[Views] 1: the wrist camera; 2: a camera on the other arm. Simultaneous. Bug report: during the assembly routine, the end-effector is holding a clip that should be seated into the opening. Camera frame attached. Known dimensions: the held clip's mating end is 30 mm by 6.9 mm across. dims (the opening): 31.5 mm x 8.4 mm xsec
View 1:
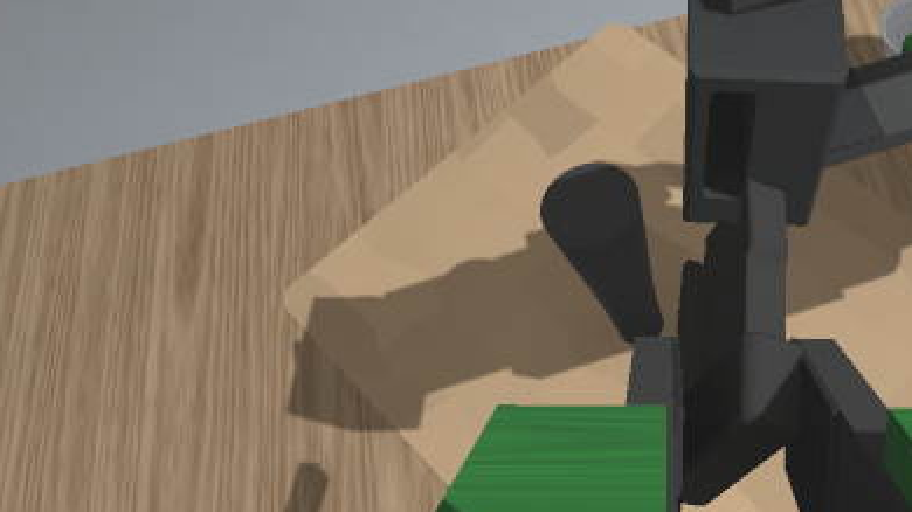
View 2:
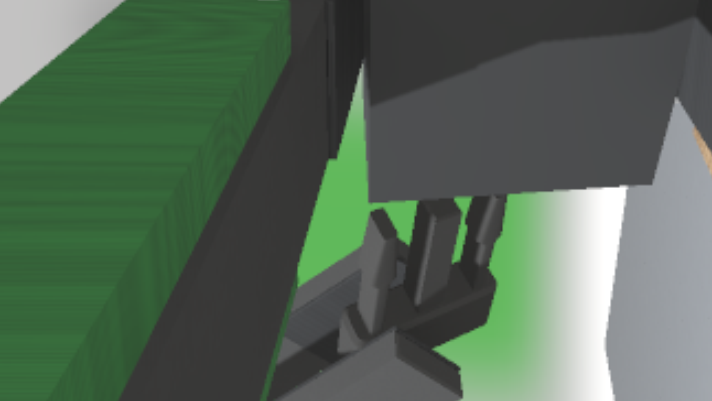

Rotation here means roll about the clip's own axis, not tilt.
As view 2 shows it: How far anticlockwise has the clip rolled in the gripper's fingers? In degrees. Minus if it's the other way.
22
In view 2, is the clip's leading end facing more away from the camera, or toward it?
Toward
